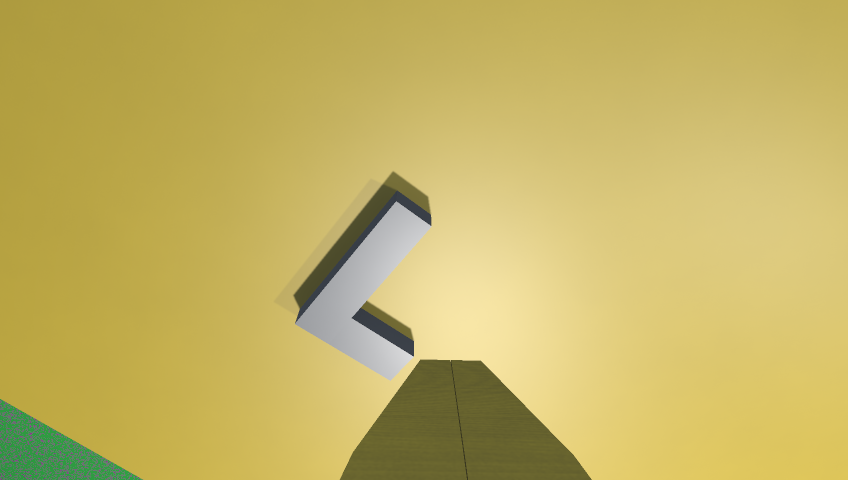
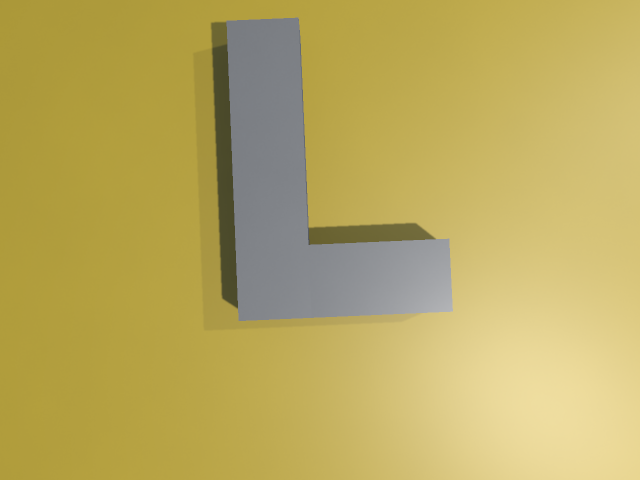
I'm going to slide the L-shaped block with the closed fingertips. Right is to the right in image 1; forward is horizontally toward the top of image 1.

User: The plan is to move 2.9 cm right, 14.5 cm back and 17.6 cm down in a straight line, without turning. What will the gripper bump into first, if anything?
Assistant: Nothing
